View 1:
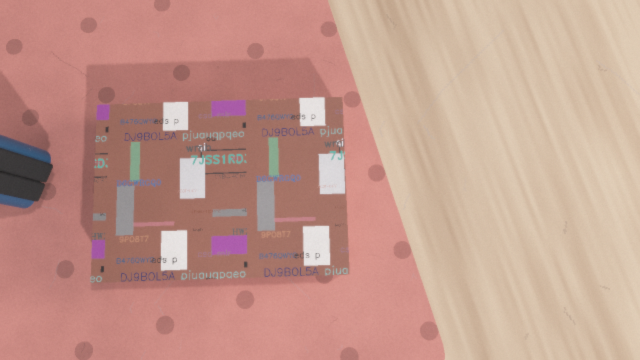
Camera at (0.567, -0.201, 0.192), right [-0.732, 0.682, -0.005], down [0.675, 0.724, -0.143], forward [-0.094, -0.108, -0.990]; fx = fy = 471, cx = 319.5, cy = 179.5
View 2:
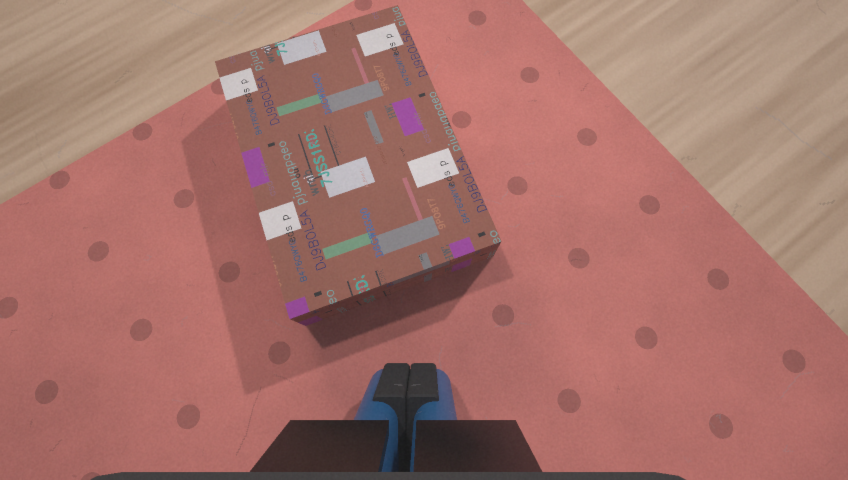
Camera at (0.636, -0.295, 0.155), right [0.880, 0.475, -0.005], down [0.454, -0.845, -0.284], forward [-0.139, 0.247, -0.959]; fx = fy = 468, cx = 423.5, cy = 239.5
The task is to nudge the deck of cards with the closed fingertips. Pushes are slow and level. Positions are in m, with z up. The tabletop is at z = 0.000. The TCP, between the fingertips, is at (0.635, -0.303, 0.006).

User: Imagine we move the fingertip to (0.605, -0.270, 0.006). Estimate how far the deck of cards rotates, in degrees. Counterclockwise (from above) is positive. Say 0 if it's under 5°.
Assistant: 0

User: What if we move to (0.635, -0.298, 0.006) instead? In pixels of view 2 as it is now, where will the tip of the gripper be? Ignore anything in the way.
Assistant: (419, 385)
